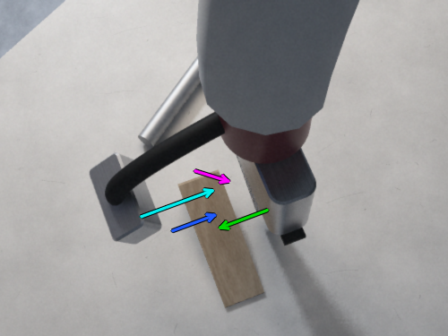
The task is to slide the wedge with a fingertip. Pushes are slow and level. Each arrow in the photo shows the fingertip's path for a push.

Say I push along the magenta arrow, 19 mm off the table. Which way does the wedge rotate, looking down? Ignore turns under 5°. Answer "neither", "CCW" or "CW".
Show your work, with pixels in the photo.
The push goes from [195, 170] to [228, 181].
In the photo, it goes mostly right.
The center of mass is at [215, 225].
The push's line passes above the center of mass.
Pushing right, above the center of mass, turns it clockwise.
Answer: CW
